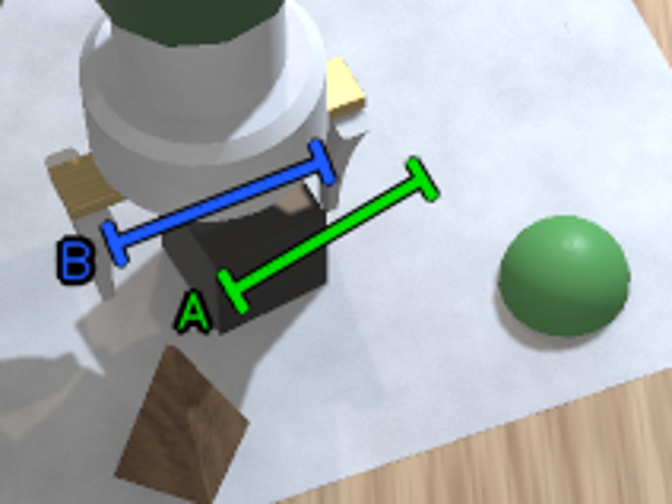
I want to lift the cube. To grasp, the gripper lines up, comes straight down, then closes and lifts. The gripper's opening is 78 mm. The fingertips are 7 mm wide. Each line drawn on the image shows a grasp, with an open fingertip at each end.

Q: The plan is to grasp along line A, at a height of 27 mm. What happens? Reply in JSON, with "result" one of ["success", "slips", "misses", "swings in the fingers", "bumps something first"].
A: {"result": "bumps something first"}
